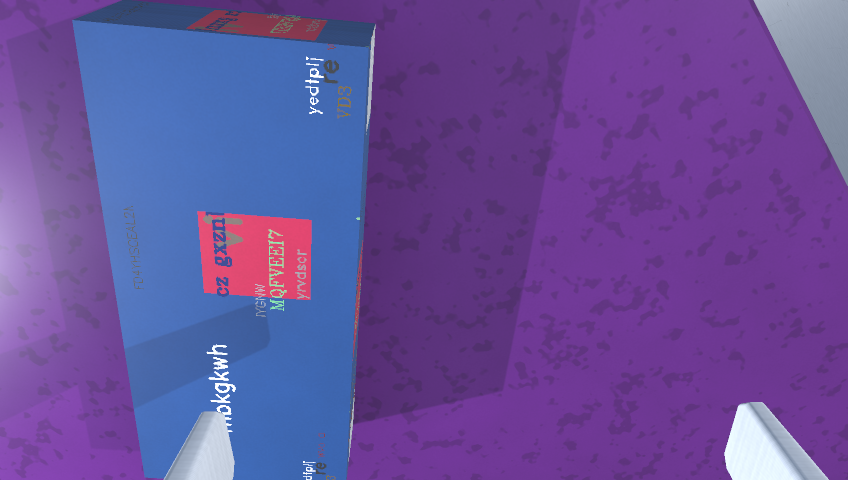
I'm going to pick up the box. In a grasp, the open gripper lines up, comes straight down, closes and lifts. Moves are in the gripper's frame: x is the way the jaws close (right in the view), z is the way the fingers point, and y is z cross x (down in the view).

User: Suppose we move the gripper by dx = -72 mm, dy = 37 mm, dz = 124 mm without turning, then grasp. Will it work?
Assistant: Yes

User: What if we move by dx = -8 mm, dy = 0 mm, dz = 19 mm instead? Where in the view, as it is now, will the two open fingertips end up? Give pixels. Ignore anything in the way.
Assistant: [212, 367] and [648, 359]

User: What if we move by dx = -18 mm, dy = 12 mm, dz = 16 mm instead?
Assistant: [171, 423] and [597, 415]

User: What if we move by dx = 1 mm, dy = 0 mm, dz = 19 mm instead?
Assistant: [258, 367] and [695, 360]
